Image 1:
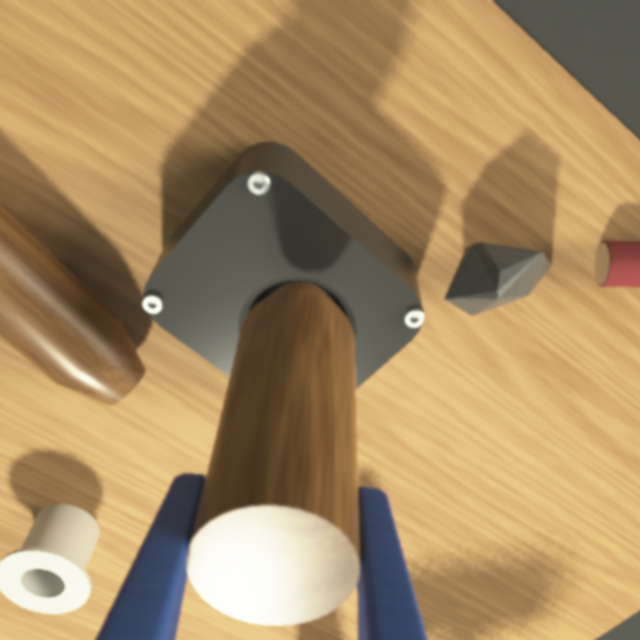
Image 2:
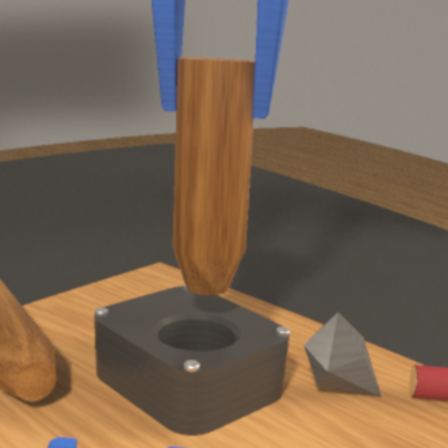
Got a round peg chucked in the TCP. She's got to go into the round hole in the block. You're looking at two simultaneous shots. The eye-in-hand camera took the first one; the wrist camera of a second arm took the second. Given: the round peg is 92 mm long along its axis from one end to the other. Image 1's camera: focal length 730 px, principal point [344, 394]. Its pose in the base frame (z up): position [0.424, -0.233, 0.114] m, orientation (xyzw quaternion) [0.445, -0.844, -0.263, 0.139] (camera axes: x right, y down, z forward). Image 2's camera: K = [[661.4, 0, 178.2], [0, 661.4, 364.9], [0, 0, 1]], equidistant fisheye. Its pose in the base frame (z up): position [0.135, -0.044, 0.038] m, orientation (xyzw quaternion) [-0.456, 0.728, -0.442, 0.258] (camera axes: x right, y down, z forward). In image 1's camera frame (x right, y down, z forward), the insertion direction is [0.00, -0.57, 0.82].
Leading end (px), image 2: [207, 287]

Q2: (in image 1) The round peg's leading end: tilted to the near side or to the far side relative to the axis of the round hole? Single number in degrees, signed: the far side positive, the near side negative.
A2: 0
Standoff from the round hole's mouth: 14 mm
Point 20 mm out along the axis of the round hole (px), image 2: [198, 284]
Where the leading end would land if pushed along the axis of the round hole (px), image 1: [303, 288]
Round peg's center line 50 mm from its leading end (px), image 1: [289, 421]
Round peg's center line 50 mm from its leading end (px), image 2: [212, 167]

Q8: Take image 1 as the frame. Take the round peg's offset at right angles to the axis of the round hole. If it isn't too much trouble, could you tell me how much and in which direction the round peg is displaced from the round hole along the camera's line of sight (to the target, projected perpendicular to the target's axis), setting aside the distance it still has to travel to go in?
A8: 14 mm toward the camera
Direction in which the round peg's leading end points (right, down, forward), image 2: [-0.03, 0.88, 0.48]
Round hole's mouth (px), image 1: [297, 330]
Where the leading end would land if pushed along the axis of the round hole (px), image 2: [205, 317]
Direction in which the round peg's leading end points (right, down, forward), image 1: [0.00, -0.57, 0.82]
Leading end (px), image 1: [300, 310]
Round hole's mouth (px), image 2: [196, 331]
